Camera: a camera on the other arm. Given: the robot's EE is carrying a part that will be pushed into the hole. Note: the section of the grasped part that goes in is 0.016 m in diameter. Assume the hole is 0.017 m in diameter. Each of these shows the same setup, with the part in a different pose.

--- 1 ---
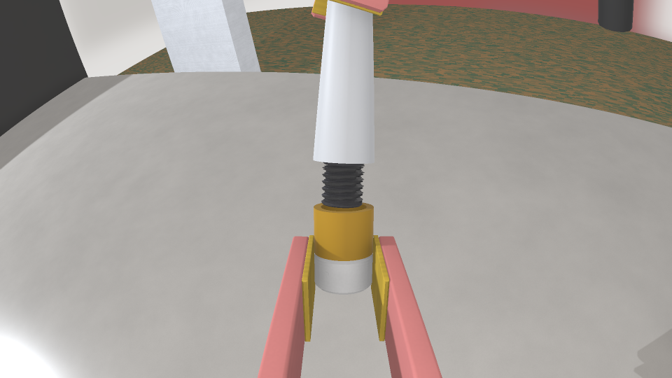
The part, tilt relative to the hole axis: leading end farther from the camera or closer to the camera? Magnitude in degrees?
0°
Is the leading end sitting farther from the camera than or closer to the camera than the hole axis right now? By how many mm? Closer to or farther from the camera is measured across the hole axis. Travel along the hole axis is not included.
farther, 2.7 mm
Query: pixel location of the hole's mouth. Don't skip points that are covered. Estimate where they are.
(343, 206)
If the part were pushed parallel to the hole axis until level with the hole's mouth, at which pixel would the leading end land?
(341, 205)

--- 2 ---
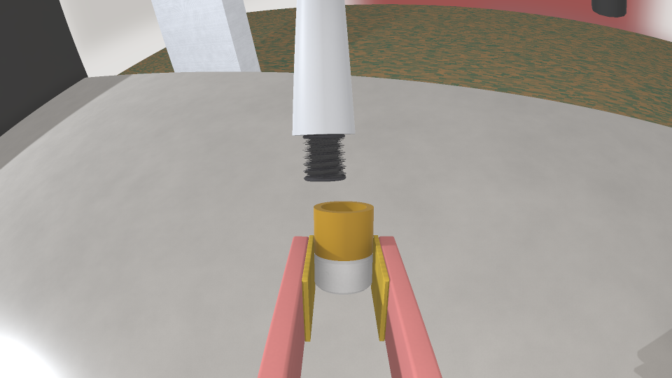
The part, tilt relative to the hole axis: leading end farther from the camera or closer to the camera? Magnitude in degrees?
closer, 1°
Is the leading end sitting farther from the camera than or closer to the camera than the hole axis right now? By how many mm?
closer, 0.7 mm
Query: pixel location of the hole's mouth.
(343, 206)
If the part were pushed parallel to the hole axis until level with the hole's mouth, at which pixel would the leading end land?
(325, 207)

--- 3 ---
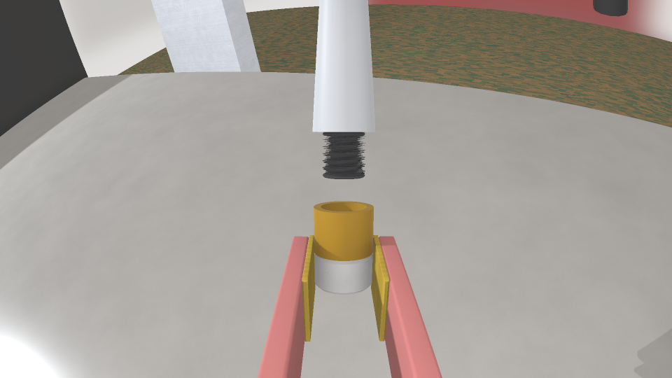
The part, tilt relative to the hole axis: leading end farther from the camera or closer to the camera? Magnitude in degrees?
0°
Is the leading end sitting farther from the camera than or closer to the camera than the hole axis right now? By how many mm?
0.0 mm
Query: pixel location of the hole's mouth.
(343, 206)
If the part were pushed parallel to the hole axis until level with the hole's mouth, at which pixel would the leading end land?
(343, 206)

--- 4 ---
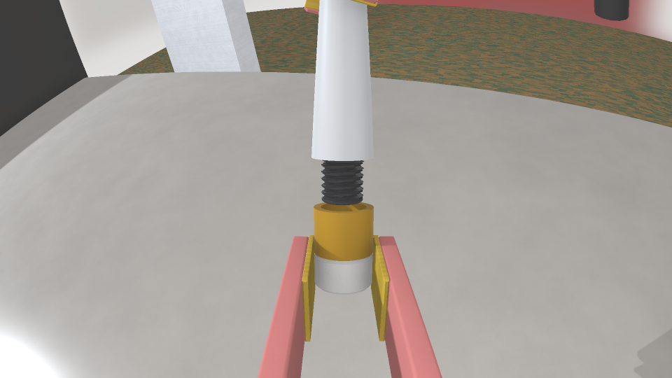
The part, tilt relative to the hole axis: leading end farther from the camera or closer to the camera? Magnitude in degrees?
farther, 3°
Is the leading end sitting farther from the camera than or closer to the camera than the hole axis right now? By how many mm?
farther, 1.9 mm
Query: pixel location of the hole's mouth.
(343, 206)
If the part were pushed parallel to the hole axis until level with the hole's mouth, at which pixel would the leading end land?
(342, 205)
